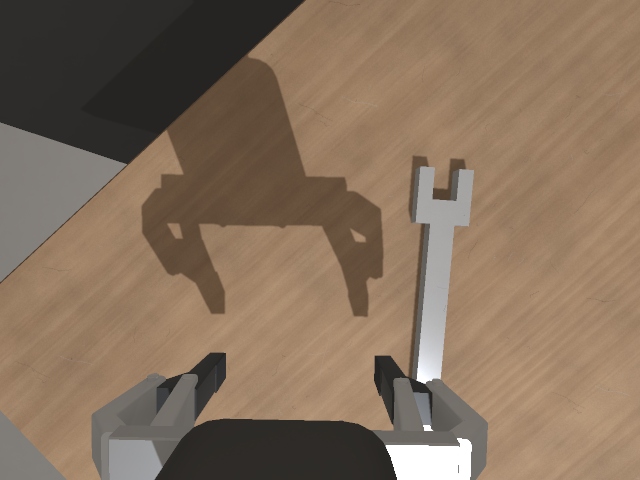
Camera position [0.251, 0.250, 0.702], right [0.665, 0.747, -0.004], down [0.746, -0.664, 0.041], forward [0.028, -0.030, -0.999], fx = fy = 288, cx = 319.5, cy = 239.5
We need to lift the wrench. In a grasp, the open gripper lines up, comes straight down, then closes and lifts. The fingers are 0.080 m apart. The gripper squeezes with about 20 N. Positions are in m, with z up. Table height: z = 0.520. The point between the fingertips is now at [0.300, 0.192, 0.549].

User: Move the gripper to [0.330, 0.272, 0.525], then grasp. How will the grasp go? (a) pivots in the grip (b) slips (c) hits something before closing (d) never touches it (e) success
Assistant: e

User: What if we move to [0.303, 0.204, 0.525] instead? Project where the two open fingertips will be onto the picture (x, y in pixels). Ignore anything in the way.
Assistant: [256, 337] and [385, 340]
